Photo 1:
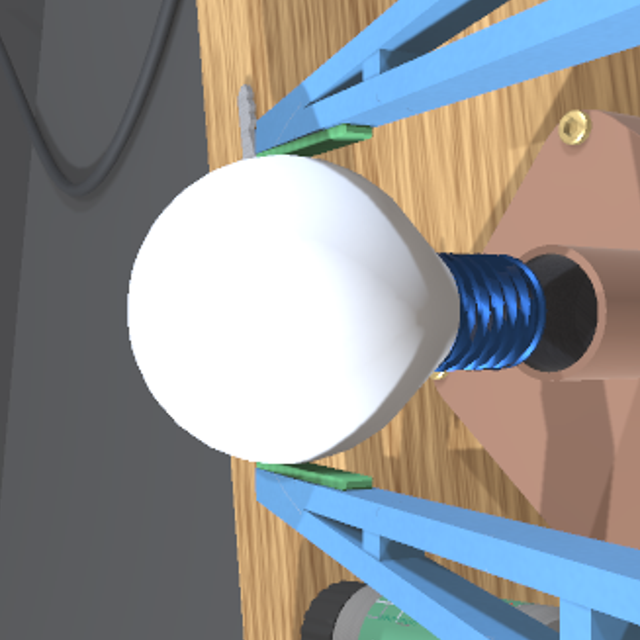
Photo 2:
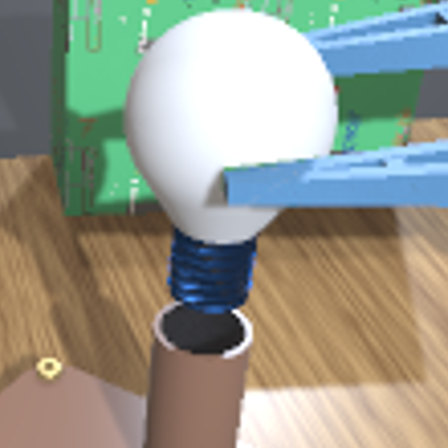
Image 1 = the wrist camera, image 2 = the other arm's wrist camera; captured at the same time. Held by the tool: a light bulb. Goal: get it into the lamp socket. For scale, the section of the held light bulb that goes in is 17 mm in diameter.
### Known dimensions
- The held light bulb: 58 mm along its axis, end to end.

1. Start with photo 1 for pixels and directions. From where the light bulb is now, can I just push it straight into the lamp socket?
Yes. It's lined up and straight, so slide it straight in.
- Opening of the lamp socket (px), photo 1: [547, 313]
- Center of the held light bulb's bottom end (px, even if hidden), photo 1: [503, 312]
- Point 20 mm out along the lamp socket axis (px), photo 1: [448, 311]
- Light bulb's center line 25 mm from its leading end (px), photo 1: [369, 311]
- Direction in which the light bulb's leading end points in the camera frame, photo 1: [0.87, 0.00, 0.49]
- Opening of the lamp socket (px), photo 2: [202, 328]
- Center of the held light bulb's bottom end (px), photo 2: [208, 290]
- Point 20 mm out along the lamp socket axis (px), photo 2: [212, 247]
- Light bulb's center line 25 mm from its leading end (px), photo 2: [220, 184]
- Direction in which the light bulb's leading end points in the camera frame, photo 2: [-0.01, 0.83, 0.55]
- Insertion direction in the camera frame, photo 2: [-0.01, 0.84, 0.55]
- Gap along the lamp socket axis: 10 mm
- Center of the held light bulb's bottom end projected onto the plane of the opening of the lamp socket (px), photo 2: [203, 328]
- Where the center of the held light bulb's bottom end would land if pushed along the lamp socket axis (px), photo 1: [548, 313]
